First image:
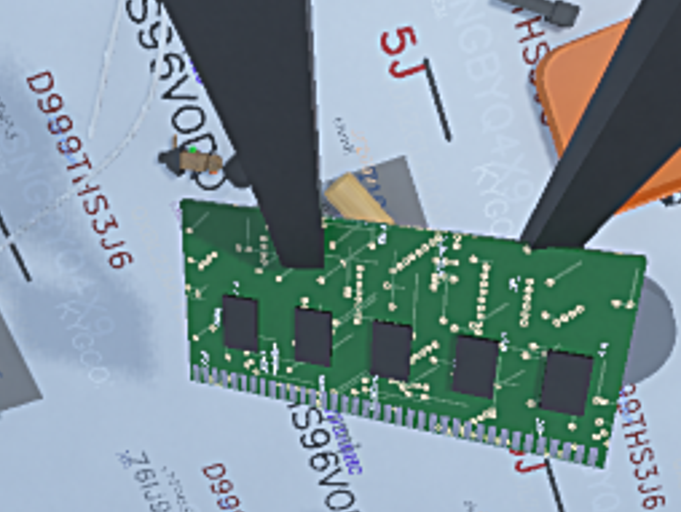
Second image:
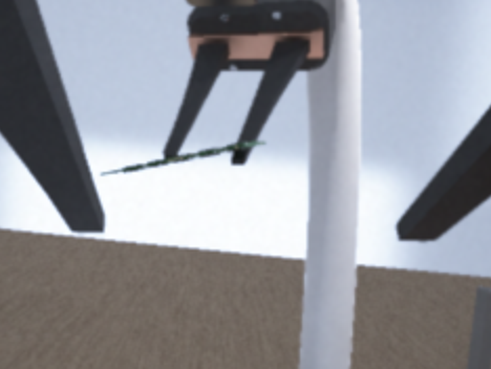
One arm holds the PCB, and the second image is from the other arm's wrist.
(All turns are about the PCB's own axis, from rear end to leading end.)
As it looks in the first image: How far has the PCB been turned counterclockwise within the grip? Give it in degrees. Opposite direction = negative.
-14
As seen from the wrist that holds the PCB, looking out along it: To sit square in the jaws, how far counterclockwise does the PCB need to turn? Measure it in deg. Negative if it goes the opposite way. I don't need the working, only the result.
+14
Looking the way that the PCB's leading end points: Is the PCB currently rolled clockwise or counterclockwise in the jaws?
clockwise
